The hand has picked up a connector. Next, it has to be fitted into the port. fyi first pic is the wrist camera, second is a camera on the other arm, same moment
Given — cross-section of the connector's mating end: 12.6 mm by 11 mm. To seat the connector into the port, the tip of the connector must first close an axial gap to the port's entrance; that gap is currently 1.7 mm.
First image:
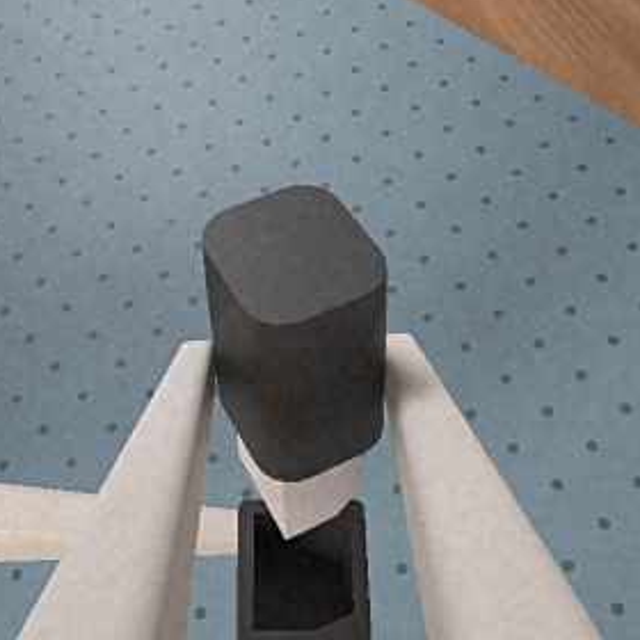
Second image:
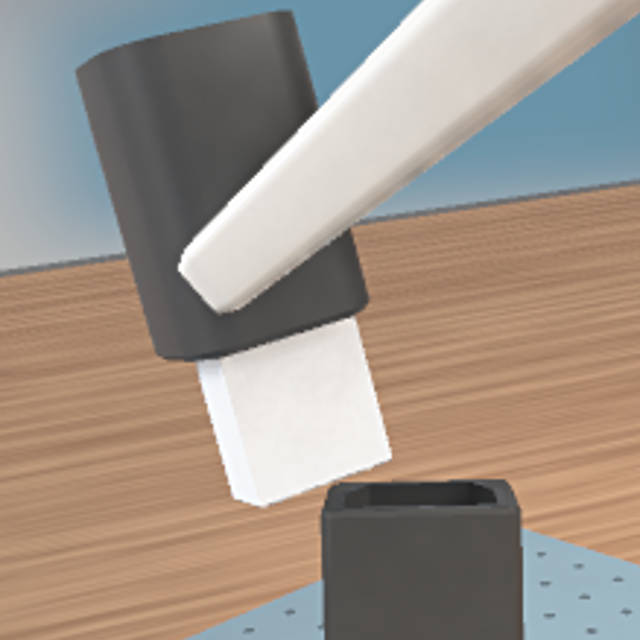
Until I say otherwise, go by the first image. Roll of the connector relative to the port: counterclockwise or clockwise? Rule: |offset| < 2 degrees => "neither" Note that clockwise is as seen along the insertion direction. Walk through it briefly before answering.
Across its leading end, its midline runs from (262,497) to (343,459)
Matched to the port, that would run from (257,479) to (348,477)
So it's rolled about 27° counterclockwise
Answer: counterclockwise
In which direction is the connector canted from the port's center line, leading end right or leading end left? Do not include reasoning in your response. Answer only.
right
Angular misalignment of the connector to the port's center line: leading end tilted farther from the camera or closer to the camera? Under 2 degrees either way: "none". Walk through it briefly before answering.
If it were straight, the connector would be seen about 21° from end-on
It's seen about 34° from end-on
Its tail end leans 34 - 21 = 13° farther from the camera, so its leading end points closer to the camera
Answer: closer
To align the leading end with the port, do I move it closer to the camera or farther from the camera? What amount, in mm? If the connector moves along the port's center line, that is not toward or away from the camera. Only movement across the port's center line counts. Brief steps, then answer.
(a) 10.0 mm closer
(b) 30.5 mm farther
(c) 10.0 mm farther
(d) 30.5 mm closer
The first image: leading end at (303,478), port at (302,570)
The second image: leading end at (304,478), port at (419,494)
Let g be the gap along the axis, d the offset away from the first image's camera, and s the offset to the right in the first image
s ≈ -1.3 mm
In the first image it looks 10.1 mm out along the axis: 0.29 g + 0.96 d + 0.01 s = 10.1
In the second image it looks 1.7 mm out along the axis: 0.98 g + 0.02 d + 0.18 s = 1.7
Solving: g = 1.8 mm, d = 10.0 mm
Answer: a
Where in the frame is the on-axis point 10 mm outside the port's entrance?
(306,542)
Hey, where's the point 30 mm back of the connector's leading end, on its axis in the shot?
(295,309)
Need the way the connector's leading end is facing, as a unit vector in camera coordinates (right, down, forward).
[0.05, 0.79, 0.61]
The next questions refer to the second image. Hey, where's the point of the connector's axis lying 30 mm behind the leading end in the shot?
(211,143)
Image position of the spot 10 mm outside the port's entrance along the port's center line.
(417,381)
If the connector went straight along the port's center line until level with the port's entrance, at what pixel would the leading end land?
(304,497)
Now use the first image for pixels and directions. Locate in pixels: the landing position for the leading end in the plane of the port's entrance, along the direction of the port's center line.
(302,483)
